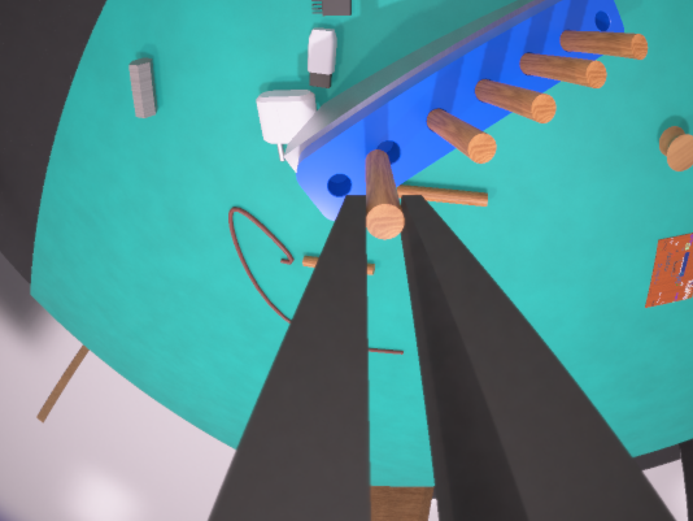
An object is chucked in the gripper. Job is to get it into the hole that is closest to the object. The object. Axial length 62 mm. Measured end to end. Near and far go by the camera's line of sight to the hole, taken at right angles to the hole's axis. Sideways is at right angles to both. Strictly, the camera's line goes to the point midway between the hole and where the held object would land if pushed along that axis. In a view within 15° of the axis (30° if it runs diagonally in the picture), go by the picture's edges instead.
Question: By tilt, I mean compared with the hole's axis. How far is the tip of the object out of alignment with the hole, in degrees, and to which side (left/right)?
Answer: 4 degrees, right
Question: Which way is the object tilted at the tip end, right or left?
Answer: Right
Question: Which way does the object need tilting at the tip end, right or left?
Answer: Left
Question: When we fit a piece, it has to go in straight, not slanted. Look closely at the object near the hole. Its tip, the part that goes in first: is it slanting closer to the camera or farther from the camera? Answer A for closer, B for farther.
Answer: B
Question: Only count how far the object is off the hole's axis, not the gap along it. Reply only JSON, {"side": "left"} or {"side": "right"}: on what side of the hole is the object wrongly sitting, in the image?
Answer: {"side": "left"}
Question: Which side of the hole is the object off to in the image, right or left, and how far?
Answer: Left, 5.8 mm
